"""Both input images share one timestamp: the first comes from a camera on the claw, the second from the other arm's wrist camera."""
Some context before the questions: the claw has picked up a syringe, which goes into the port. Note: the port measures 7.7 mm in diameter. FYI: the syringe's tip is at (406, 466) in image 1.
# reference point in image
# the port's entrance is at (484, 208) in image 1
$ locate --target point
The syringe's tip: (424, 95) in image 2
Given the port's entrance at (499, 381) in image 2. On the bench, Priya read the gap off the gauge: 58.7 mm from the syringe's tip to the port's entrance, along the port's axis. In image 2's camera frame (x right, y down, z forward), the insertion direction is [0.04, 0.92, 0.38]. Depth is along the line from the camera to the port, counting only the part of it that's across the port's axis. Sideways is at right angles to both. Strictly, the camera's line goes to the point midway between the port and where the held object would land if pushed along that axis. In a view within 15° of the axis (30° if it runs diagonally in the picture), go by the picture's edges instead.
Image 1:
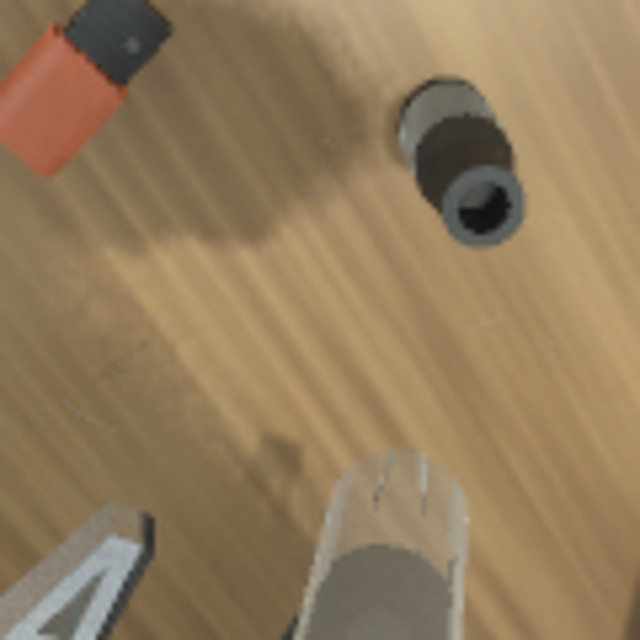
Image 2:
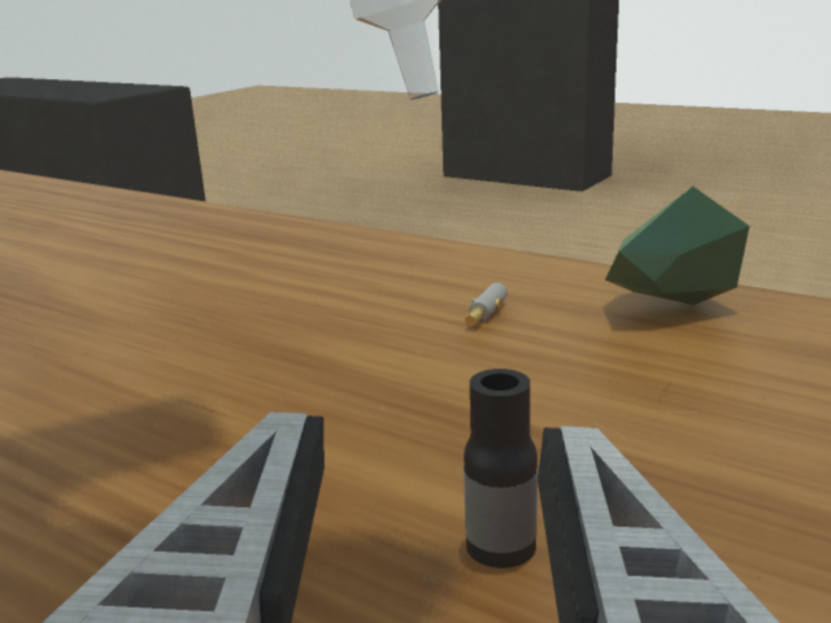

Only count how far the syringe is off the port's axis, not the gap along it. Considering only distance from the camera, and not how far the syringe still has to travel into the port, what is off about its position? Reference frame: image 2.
It is too close to the camera
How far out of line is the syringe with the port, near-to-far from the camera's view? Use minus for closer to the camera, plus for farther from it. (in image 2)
-16.1 mm
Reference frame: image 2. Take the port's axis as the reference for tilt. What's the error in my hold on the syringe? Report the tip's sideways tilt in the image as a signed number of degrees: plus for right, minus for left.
13°
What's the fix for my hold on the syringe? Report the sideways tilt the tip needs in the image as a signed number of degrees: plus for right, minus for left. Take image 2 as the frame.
-13°
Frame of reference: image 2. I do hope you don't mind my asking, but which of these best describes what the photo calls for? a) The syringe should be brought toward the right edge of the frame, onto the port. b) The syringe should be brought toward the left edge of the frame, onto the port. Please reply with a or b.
a
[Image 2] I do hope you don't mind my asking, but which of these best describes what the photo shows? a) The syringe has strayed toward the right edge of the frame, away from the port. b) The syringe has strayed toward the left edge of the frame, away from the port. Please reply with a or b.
b
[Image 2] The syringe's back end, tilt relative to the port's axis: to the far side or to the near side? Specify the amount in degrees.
2° to the far side
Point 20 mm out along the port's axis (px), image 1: (508, 261)
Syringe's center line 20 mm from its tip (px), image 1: (394, 540)
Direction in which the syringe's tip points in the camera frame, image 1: [0.12, -0.45, 0.89]
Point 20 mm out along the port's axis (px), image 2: (499, 288)
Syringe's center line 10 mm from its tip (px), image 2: (407, 31)
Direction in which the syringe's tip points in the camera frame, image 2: [0.26, 0.91, 0.33]
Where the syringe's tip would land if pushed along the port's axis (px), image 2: (437, 422)
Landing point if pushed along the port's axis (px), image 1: (356, 269)
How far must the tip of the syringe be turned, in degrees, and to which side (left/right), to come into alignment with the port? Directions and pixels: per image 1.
7 degrees, left
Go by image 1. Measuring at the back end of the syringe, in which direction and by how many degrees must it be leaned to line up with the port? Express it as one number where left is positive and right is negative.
-7°
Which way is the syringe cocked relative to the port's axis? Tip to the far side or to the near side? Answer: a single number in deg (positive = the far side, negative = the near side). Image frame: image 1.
11
